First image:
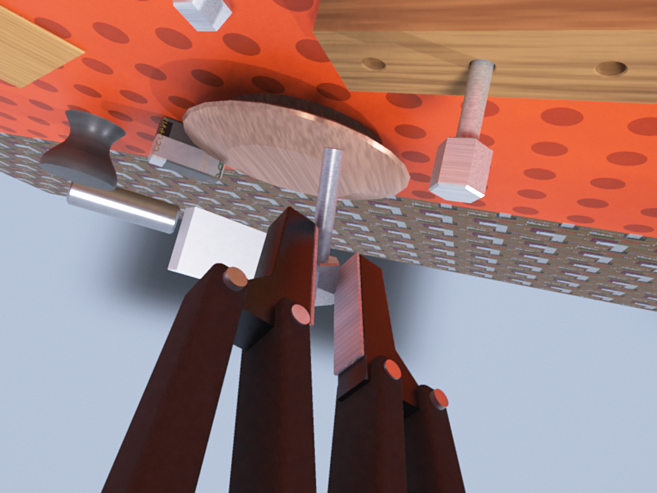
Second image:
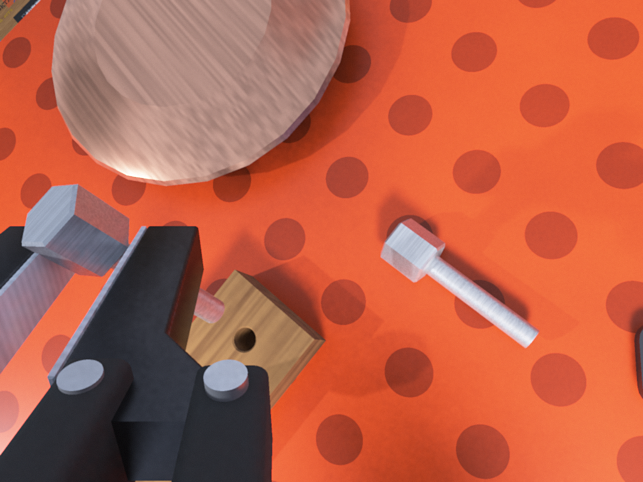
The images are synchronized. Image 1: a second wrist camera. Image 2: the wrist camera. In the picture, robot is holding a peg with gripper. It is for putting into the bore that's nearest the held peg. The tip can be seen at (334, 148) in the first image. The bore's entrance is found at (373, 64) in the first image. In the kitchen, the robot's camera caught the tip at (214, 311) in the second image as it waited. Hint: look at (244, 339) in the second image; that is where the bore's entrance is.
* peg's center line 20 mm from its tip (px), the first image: (323, 225)
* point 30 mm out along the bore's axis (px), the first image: (346, 174)
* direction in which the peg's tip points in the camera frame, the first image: [0.14, -0.96, -0.22]
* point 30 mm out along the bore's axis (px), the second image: (185, 335)
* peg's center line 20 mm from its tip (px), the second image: (145, 270)
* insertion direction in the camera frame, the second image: [0.25, 0.20, 0.95]
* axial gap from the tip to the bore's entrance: 23 mm
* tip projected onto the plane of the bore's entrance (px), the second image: (254, 318)
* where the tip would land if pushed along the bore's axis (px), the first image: (354, 67)
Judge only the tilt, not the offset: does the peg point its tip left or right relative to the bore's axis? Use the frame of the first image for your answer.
left
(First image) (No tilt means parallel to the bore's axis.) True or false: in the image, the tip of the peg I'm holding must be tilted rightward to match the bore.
True
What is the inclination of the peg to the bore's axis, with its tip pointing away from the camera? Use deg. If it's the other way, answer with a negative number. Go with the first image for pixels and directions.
-23
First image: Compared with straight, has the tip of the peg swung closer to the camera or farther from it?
closer
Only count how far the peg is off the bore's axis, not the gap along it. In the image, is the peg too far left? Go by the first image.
Yes
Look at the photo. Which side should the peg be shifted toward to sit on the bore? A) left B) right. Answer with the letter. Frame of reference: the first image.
B
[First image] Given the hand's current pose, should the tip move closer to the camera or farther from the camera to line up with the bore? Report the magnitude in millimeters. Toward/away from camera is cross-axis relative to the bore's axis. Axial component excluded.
4 mm closer
